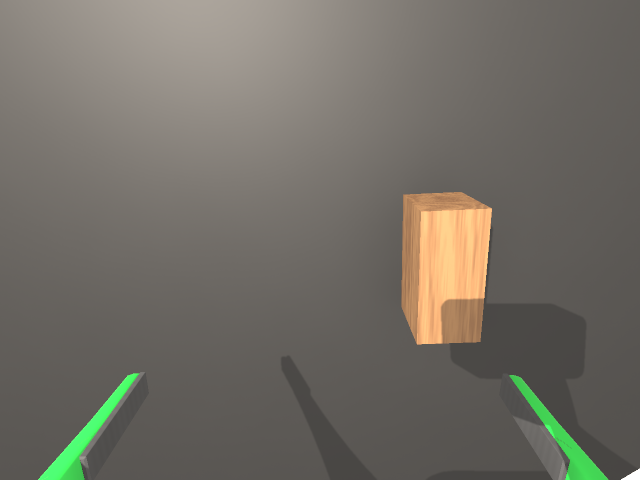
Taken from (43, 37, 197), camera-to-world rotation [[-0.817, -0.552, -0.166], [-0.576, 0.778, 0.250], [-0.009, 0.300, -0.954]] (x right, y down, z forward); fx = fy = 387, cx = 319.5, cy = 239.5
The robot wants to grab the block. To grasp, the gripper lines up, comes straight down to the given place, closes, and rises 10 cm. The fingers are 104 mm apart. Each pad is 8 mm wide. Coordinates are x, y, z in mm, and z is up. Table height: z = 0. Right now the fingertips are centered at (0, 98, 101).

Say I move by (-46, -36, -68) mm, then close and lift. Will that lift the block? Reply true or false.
true

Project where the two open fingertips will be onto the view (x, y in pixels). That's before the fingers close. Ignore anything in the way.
(337, 280) and (564, 280)

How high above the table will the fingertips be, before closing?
33 mm
